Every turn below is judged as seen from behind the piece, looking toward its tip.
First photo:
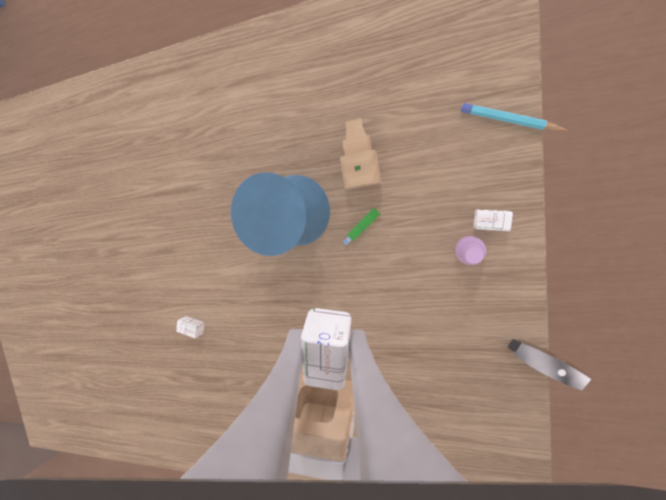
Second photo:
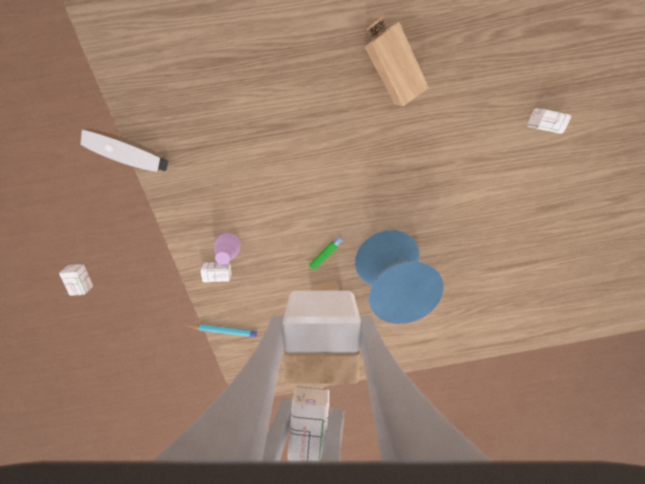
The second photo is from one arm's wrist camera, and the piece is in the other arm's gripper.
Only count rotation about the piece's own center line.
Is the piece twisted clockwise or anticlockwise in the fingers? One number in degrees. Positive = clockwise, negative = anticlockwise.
9

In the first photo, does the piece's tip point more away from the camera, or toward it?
away
